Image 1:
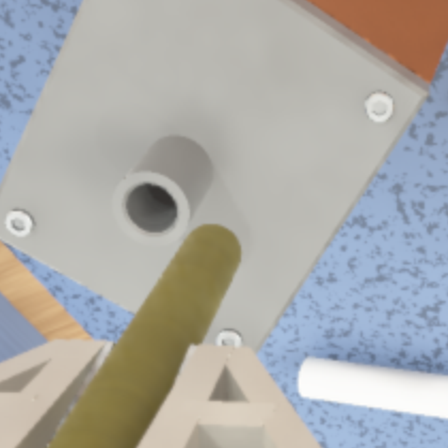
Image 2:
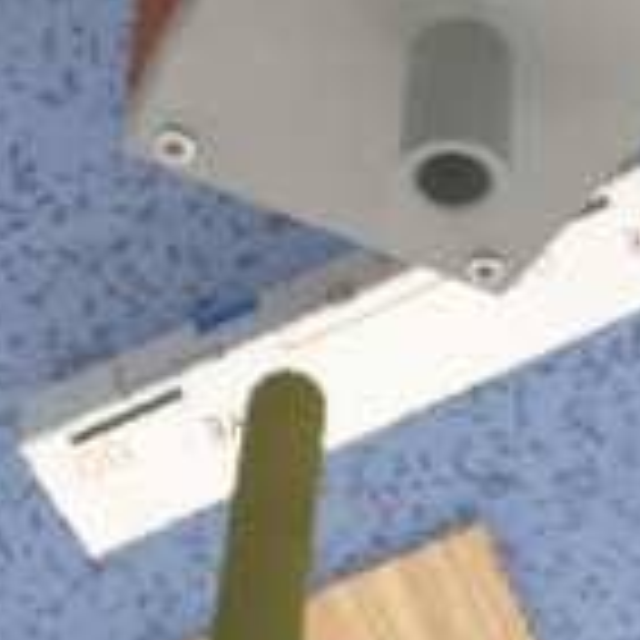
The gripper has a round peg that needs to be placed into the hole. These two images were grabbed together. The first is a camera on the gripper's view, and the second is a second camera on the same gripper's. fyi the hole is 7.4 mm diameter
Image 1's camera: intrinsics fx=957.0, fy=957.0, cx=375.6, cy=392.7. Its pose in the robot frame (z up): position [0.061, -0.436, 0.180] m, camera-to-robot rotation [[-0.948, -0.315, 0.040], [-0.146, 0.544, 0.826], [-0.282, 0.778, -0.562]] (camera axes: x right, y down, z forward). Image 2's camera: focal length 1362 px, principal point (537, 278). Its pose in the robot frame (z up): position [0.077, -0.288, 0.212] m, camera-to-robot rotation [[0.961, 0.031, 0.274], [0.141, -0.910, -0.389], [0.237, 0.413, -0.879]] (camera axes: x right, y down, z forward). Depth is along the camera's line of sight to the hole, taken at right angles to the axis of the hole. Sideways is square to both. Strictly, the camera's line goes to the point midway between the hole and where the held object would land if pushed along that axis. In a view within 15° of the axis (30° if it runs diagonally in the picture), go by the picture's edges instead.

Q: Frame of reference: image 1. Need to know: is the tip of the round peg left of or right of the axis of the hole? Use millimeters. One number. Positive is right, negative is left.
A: 9.6
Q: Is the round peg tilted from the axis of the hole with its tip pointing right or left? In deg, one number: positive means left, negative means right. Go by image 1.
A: -2
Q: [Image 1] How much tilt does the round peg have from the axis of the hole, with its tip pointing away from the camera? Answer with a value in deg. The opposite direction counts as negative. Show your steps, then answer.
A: Tip at (217, 243)
30 mm back along its center line: (157, 349)
If it were straight, that would be at (160, 360)
The difference has a component of 8.6 px closer to the camera
At about 8.87 px/mm, that's 8.6 / 8.87 = 1.0 mm
Its tail end leans asin(1.0 / 30) = 2° that way, so its tip points farther from the camera
Answer: 2
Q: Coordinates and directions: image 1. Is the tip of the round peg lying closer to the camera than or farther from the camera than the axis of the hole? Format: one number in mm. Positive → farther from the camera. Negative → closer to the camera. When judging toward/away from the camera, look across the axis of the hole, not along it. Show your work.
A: Image 1: tip at (217, 243), hole at (150, 209)
Image 2: tip at (291, 376), hole at (453, 183)
Let g be the gap along the axis, d the offset away from image 1's camera, and s the offset to the right in image 1
s ≈ 9.6 mm
In image 1 it looks -1.4 mm out along the axis: 0.42 g + 0.9 d - 0.07 s = -1.4
In image 2 it looks 17.7 mm out along the axis: 0.7 g - 0.63 d - 0.33 s = 17.7
Solving: g = 20.5 mm, d = -10.4 mm
Answer: -10.4
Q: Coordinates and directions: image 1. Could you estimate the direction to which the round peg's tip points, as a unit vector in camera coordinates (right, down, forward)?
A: [0.05, -0.47, 0.88]
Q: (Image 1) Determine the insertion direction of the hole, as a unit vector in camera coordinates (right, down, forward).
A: [0.04, -0.51, 0.86]
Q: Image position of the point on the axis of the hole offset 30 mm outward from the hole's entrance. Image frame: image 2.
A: (438, 443)
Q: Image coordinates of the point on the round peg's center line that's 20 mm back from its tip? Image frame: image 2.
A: (263, 585)
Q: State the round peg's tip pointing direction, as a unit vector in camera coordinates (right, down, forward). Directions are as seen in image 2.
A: [-0.01, -0.78, 0.63]
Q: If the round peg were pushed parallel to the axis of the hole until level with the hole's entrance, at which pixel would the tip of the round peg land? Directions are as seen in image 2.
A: (315, 209)
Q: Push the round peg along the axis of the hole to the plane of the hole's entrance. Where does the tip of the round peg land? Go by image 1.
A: (244, 189)
